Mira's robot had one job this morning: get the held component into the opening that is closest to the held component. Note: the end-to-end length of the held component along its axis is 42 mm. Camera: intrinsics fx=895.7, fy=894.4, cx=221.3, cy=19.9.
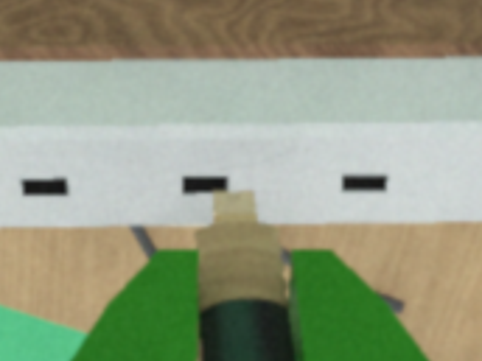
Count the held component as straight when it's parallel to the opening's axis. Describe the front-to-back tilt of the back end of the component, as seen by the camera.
Leaning away from the camera
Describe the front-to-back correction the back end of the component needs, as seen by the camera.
Leaning toward the camera
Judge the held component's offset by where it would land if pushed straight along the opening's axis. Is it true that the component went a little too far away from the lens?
No
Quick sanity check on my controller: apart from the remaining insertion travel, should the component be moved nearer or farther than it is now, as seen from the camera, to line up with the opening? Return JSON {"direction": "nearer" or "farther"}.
{"direction": "farther"}
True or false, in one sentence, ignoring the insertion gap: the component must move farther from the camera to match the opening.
True, it must move farther from the camera.
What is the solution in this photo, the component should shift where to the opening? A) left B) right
A
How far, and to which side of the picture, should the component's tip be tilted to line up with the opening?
2° to the right
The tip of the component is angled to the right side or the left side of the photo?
It is angled to the left side.
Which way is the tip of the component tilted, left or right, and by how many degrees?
Left, 2 degrees
